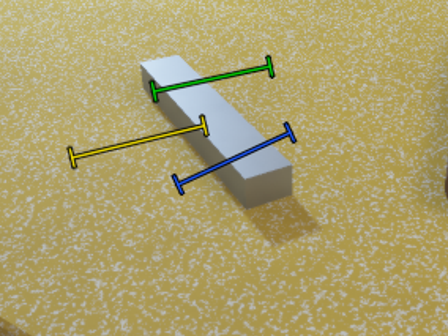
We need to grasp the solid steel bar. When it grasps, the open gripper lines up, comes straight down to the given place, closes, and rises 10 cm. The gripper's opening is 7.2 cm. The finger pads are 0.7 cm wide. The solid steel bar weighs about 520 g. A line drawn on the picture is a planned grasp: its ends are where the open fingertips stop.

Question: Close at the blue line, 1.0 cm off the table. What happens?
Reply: It swings in the fingers, since they grip too far from its center of mass.
